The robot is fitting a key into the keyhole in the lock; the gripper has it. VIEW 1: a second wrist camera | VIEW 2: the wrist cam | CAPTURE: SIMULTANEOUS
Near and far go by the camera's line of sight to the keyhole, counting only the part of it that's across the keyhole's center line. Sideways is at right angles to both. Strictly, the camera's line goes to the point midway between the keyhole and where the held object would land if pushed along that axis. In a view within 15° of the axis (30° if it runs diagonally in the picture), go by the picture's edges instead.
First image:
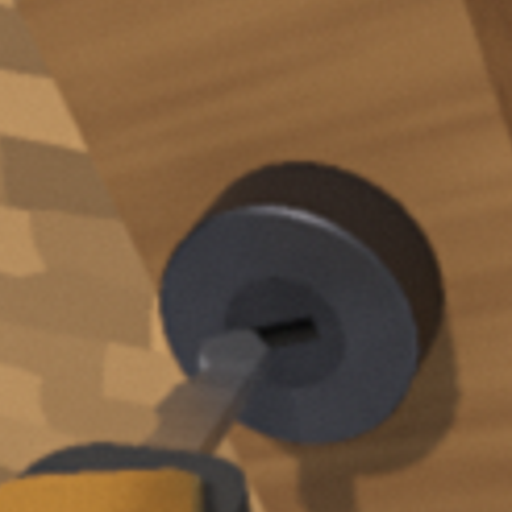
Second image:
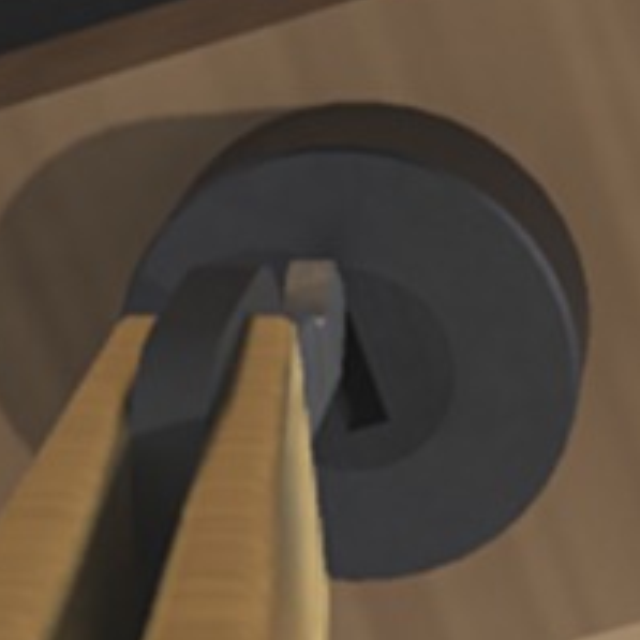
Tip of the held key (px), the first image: (245, 341)
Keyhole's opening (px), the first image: (284, 333)
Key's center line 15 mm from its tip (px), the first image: (193, 415)
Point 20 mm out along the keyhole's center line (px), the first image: (216, 436)
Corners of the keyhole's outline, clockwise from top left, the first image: (248, 328), (311, 315), (321, 338), (258, 351)
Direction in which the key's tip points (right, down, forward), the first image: [0.27, -0.59, 0.76]
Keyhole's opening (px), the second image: (347, 371)
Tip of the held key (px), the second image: (323, 303)
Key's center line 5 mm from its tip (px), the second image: (310, 328)
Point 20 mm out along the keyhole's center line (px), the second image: (298, 487)
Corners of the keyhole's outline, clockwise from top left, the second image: (305, 321), (347, 309), (389, 420), (347, 433)
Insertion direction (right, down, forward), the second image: [0.00, -0.36, 0.93]
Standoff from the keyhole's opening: 0.2 mm
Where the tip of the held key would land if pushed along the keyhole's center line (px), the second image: (323, 302)
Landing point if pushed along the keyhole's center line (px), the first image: (246, 340)
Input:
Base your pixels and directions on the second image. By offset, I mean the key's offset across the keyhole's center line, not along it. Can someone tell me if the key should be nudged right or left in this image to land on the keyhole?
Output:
It should be nudged right.
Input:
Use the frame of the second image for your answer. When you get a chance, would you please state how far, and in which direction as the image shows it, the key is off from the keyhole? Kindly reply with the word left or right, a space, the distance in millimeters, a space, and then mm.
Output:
left 3.2 mm
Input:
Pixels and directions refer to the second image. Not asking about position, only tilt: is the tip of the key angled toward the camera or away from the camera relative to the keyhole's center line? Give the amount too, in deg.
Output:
0 degrees
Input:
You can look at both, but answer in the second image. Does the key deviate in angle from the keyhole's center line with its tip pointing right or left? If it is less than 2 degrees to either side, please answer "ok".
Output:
ok
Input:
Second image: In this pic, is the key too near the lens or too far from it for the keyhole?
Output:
Too near
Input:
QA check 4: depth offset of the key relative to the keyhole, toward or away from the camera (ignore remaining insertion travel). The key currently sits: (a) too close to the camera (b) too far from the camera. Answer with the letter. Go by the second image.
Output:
a
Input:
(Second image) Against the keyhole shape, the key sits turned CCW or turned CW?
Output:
CW
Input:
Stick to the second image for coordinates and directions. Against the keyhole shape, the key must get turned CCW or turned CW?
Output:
CCW
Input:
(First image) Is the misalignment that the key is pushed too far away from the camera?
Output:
Yes
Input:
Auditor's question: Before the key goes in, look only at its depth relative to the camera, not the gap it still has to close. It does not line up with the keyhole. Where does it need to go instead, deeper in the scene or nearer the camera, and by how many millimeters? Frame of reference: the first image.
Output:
Nearer the camera, 3.7 mm
